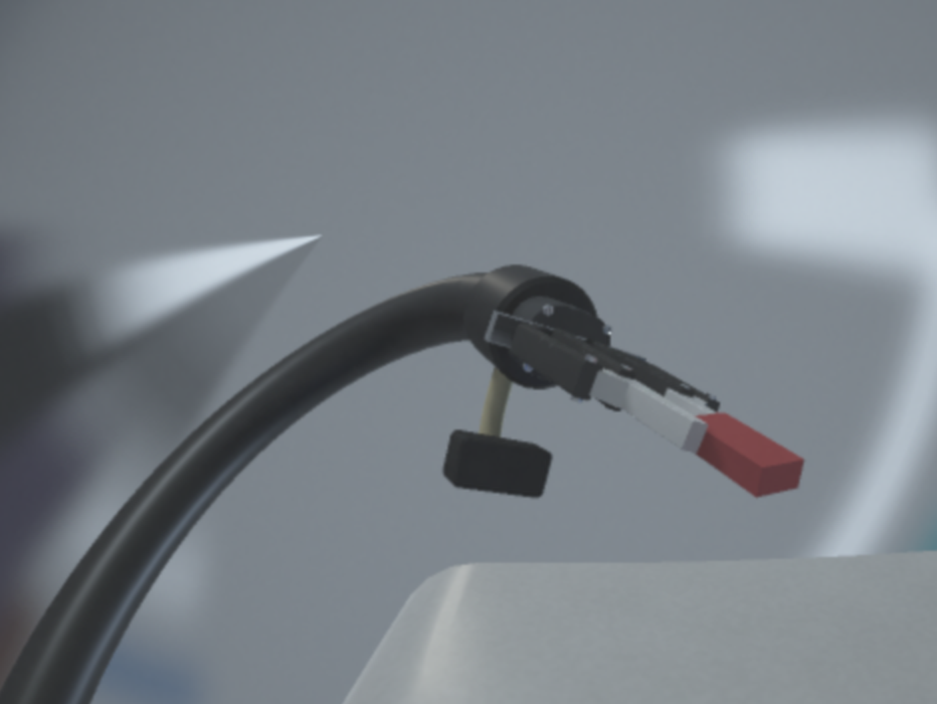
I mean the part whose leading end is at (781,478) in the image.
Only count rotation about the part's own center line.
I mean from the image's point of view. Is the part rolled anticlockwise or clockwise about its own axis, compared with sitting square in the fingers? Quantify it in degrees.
18.8° anticlockwise
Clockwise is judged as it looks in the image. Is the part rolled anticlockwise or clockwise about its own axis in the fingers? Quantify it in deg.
18.8° anticlockwise
